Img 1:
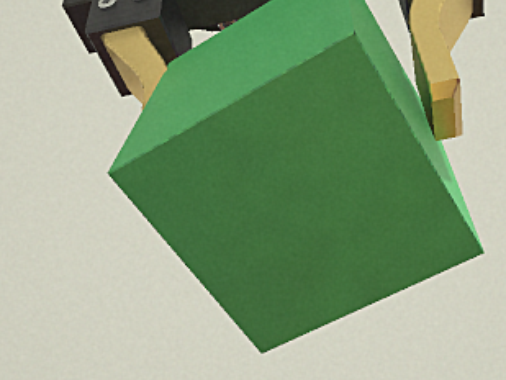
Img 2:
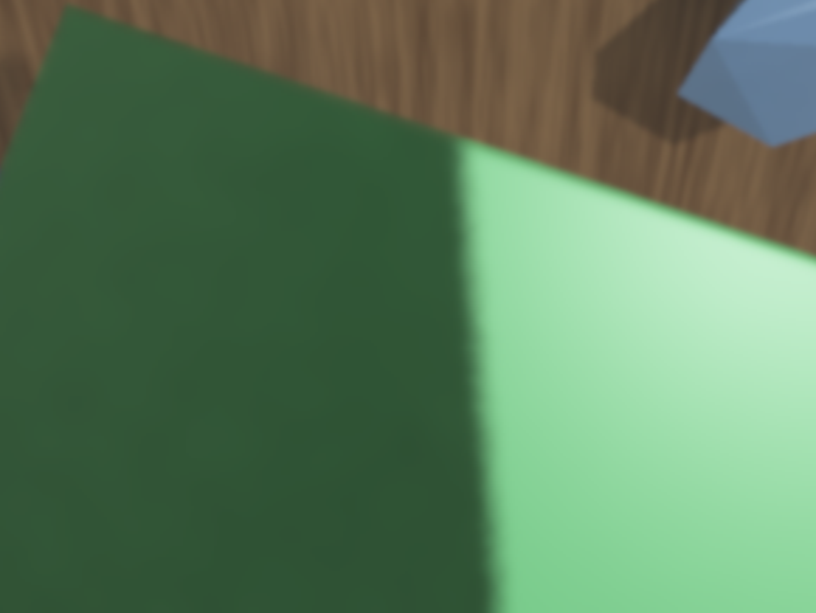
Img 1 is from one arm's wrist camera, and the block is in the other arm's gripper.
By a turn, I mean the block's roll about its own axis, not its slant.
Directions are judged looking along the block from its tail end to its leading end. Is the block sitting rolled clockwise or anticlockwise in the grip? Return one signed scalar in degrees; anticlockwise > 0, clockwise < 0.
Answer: -18
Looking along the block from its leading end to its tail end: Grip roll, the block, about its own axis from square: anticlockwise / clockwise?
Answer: Anticlockwise
